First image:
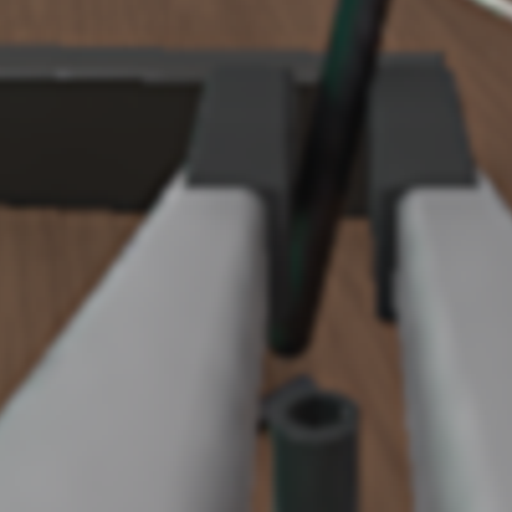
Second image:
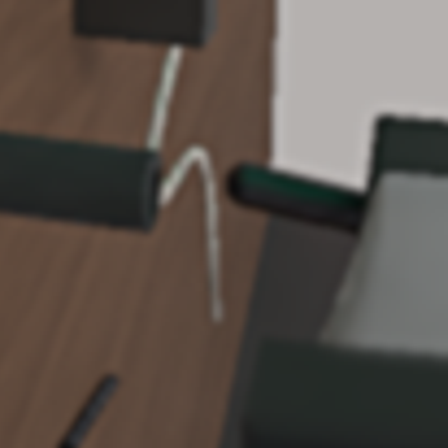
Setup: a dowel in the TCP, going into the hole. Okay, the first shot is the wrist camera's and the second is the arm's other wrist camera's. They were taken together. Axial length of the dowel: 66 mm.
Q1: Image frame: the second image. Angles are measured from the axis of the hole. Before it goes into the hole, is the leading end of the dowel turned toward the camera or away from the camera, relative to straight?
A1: toward

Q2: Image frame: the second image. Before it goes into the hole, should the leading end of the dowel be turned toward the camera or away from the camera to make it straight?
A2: away

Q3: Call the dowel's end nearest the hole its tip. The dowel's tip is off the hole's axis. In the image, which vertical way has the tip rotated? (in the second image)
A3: Up

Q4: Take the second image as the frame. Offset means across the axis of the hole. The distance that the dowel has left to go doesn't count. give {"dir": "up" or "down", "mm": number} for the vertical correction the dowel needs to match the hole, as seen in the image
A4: {"dir": "down", "mm": 2.9}

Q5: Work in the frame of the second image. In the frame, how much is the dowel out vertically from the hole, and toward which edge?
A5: 2.9 mm, toward the top edge

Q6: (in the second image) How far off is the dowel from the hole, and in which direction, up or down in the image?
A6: 2.9 mm up

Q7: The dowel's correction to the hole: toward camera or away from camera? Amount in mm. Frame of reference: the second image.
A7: Away from camera, 3.3 mm.

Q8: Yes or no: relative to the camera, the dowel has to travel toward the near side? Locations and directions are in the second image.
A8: No

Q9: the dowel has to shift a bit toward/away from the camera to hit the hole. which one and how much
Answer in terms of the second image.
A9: away, 3.3 mm
